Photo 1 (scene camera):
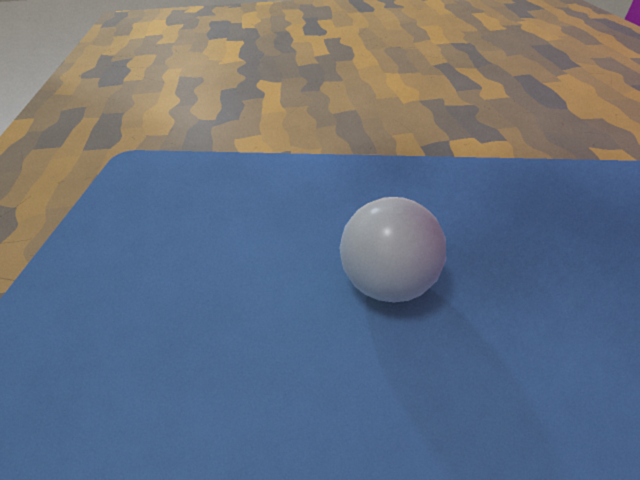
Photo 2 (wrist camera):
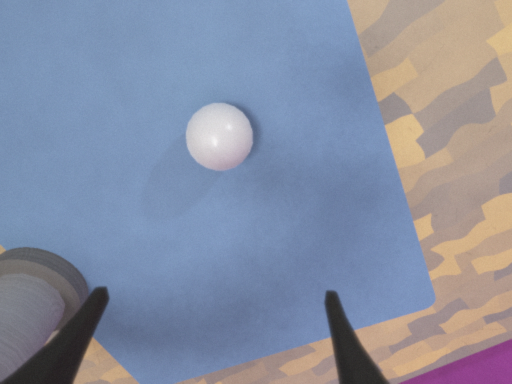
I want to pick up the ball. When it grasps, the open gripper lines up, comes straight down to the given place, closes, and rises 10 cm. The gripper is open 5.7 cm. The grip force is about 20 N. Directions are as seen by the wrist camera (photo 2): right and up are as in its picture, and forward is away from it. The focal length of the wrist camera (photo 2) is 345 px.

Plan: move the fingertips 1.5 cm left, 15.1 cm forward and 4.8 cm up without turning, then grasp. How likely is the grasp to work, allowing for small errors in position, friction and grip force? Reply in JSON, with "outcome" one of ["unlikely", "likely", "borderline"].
{"outcome": "borderline"}

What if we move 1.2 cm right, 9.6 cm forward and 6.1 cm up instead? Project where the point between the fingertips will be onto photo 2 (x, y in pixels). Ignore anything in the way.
[260, 129]

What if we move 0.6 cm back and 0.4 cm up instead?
[213, 287]

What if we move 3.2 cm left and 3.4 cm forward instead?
[138, 266]

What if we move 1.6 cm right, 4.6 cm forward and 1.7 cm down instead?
[271, 303]
